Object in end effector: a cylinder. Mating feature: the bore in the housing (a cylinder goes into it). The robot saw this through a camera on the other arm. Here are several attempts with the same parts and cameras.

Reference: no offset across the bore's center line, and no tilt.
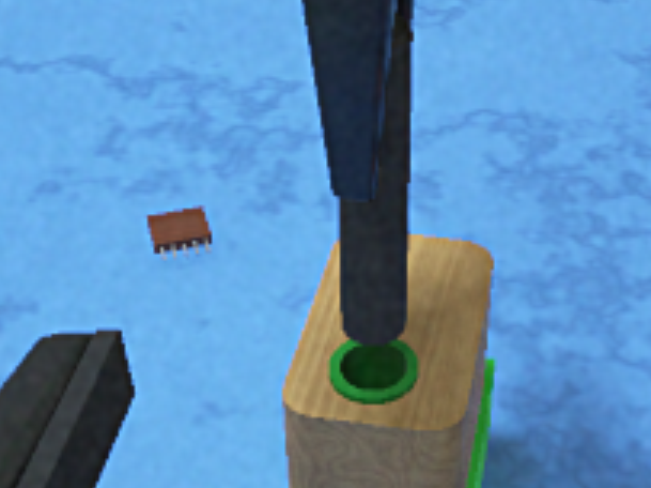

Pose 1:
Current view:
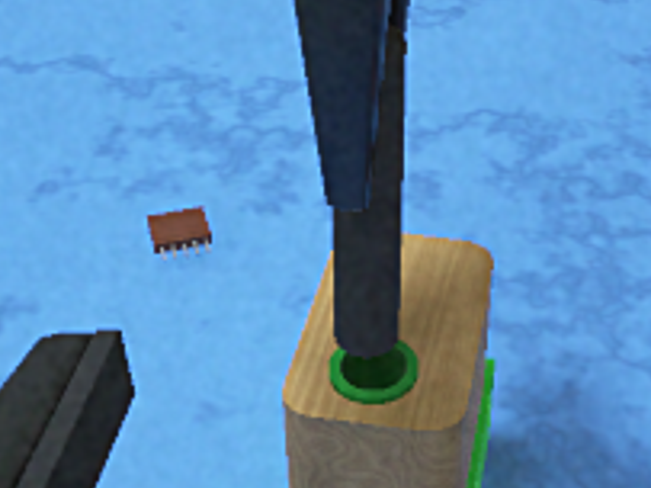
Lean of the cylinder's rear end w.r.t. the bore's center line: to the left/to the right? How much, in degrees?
Right, 0.4 degrees

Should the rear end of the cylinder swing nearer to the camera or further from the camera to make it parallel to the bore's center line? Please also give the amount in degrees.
Nearer, 1.9 degrees
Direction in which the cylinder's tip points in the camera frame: [-0.08, 0.82, 0.57]

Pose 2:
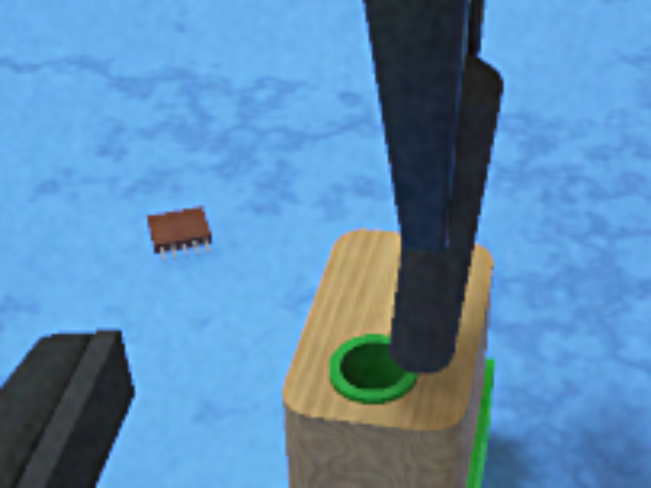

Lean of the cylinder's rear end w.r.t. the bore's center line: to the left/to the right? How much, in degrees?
Right, 4.3 degrees

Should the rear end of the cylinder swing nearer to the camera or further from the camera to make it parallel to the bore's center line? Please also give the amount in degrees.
Further, 5.9 degrees
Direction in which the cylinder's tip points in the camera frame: [-0.16, 0.73, 0.67]

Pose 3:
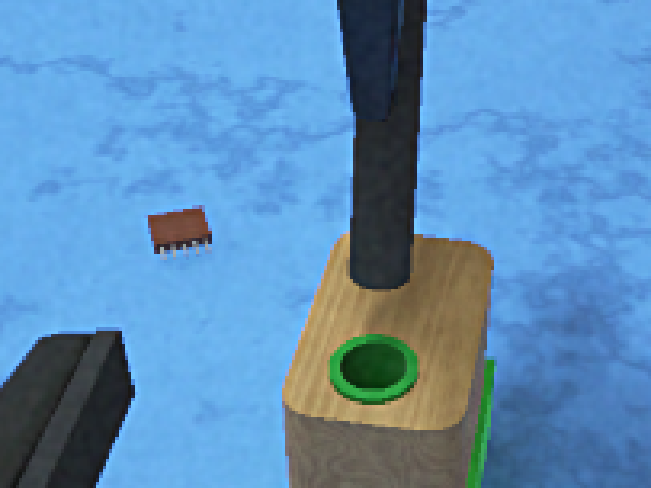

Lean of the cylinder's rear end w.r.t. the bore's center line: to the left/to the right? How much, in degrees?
Right, 2.4 degrees

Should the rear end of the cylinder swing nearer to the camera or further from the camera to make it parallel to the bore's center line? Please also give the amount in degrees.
Nearer, 18.2 degrees
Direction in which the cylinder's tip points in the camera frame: [-0.09, 0.94, 0.32]

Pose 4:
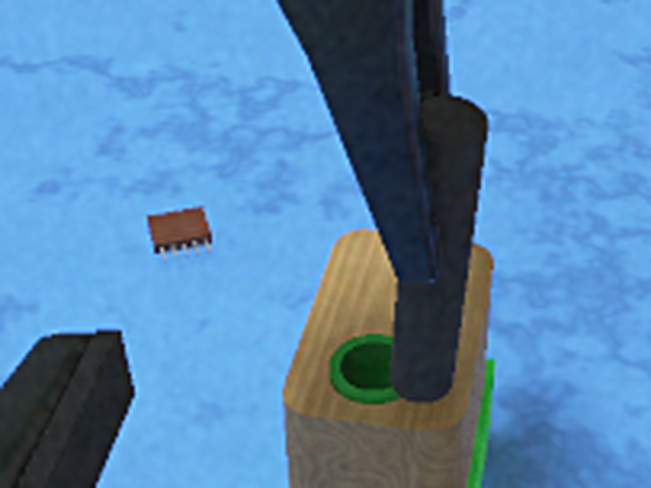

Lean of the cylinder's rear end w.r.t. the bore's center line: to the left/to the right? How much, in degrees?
Right, 2.6 degrees

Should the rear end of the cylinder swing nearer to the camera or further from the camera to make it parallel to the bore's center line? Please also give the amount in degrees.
Further, 4.9 degrees
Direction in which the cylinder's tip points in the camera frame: [-0.13, 0.74, 0.66]

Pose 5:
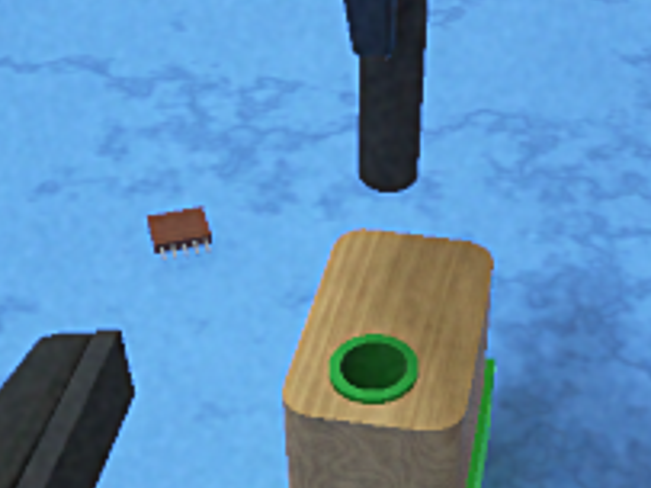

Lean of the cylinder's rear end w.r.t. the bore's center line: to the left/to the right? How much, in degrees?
Right, 1.0 degrees

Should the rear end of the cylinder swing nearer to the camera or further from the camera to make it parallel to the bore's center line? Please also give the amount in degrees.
Further, 6.8 degrees
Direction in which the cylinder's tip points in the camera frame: [-0.11, 0.72, 0.69]
